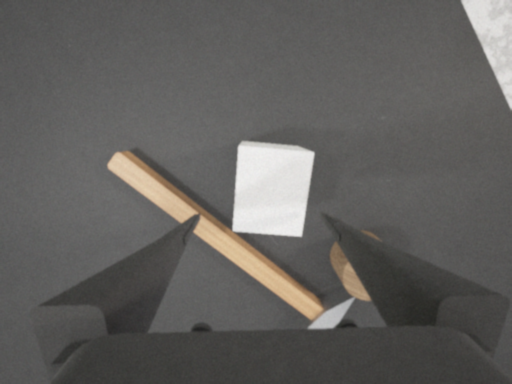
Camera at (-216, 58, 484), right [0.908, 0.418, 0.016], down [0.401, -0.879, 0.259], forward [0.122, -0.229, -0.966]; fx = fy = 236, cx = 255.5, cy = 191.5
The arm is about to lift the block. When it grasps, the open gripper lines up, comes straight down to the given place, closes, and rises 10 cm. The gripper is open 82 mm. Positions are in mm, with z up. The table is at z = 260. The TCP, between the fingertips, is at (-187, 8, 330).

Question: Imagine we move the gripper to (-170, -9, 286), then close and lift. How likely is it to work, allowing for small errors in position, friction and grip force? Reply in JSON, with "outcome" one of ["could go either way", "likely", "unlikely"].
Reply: {"outcome": "could go either way"}
